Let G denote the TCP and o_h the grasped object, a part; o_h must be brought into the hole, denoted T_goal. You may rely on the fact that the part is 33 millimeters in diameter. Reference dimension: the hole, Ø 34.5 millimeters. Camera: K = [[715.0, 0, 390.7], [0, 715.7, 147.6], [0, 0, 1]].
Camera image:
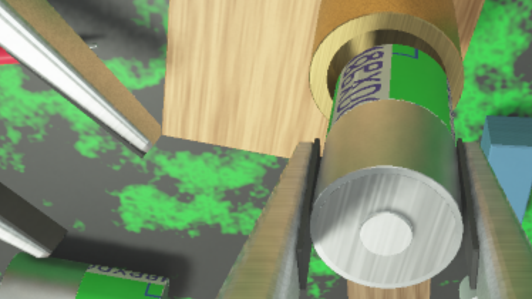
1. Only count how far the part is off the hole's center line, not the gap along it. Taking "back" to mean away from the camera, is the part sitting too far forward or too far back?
too far back
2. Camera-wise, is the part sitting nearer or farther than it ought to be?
farther
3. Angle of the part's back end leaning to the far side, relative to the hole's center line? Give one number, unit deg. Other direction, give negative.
-6.7
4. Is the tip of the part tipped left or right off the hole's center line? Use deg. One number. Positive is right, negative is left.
1.5
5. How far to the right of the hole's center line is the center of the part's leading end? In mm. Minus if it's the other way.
1.9
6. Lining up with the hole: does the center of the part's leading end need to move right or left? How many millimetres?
1.9 mm left
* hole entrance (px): (386, 82)
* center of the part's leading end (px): (393, 97)
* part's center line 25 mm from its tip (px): (390, 143)
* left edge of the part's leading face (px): (335, 96)
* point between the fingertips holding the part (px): (388, 156)
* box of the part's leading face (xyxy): [335, 44, 450, 146]
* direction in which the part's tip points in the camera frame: [0.03, -0.53, 0.85]
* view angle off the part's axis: 27.9 degrees
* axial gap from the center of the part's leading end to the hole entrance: 4.0 mm
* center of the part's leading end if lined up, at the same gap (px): (386, 90)
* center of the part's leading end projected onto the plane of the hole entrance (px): (393, 89)
